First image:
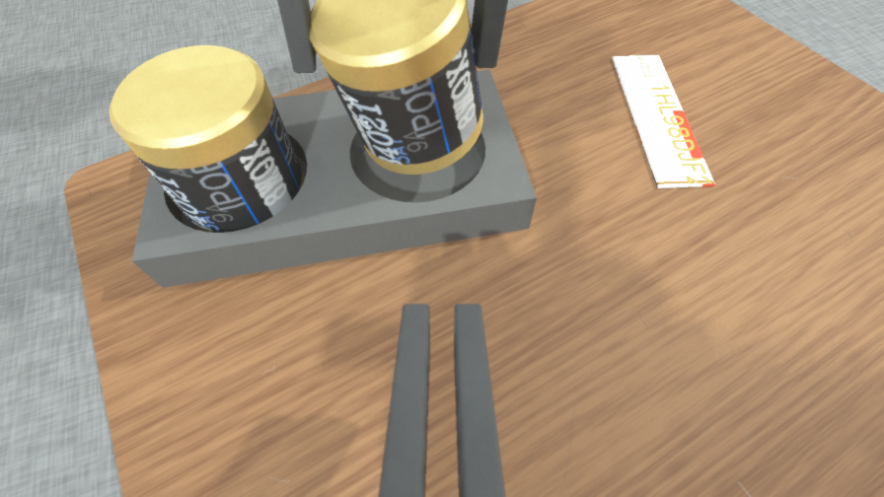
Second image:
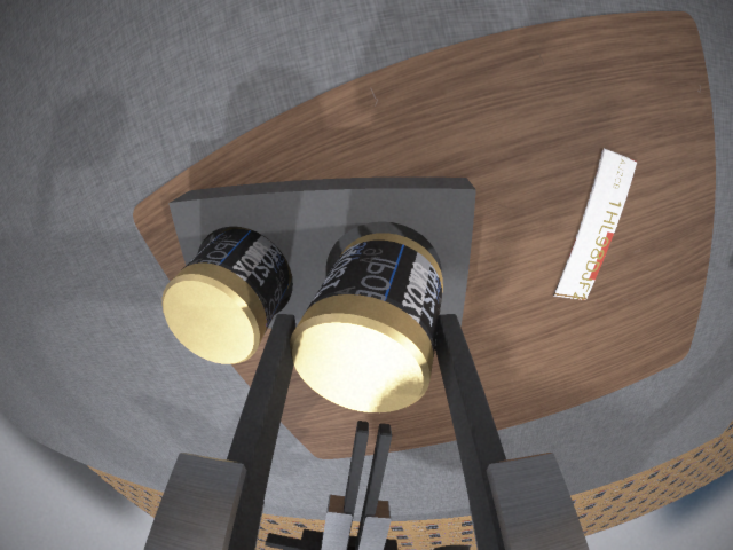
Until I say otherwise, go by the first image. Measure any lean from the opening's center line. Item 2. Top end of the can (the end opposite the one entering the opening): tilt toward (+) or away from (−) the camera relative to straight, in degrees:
5°

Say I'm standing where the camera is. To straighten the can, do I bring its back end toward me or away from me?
Away

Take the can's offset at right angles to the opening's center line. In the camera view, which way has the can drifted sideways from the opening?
To the right

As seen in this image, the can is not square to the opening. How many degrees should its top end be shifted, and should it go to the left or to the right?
9 degrees, to the right

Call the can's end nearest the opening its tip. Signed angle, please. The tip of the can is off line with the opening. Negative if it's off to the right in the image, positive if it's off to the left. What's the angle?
-9°

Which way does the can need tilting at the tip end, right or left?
Left

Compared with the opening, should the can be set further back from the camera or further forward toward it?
Further forward

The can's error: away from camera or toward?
Away from the camera.
